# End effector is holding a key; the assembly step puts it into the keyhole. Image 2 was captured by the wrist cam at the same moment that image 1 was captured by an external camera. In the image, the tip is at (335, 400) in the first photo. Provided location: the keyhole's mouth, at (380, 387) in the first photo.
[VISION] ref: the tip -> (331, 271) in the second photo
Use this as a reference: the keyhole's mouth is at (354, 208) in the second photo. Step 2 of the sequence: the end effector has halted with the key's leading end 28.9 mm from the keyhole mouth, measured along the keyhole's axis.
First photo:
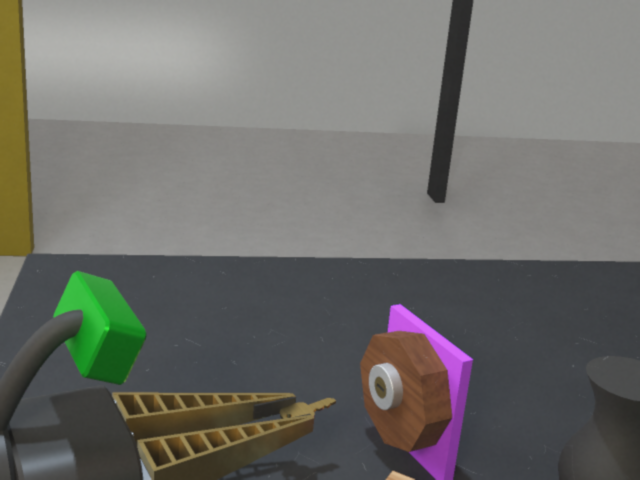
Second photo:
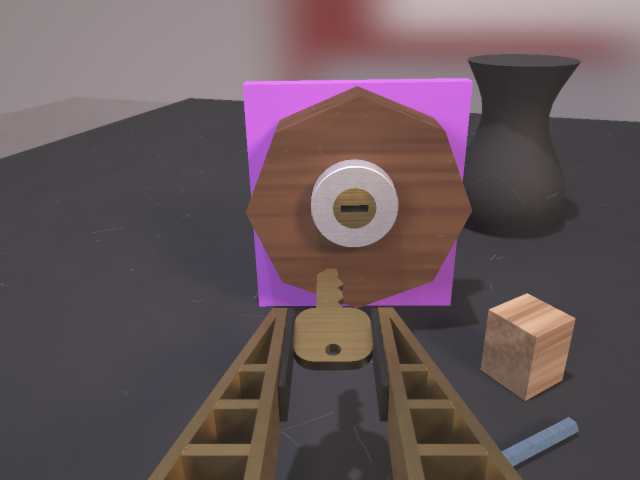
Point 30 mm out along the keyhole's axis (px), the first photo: (340, 396)
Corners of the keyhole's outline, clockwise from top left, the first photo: (377, 382), (384, 389), (384, 392), (376, 385)
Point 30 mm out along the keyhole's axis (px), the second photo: (359, 247)
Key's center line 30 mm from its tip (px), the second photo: (332, 343)
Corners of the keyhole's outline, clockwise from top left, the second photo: (341, 205), (368, 205), (368, 211), (341, 212)
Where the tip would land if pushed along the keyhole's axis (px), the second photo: (331, 231)
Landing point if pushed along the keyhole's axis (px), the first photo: (372, 392)
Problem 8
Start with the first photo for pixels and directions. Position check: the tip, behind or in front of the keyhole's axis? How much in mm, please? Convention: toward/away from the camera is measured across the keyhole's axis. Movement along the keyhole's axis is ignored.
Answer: Behind, 11 mm
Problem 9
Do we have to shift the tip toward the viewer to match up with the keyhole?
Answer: Yes
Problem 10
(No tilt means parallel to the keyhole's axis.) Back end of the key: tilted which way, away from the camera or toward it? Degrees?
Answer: Away from the camera, 5°
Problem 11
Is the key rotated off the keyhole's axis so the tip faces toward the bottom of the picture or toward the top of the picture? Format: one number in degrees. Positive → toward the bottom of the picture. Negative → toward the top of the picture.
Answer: -7
